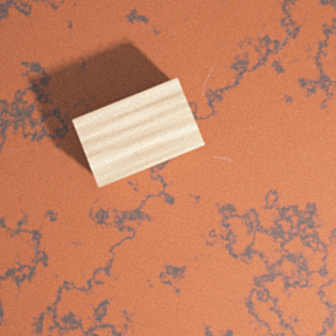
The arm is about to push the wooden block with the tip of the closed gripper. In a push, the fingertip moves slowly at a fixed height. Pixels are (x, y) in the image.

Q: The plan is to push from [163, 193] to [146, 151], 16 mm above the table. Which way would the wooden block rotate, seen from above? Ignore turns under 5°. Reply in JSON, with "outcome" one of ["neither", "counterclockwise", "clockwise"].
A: {"outcome": "neither"}

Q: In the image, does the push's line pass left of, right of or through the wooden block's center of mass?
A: Through it

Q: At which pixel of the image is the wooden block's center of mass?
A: [139, 132]

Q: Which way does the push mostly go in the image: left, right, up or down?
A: up
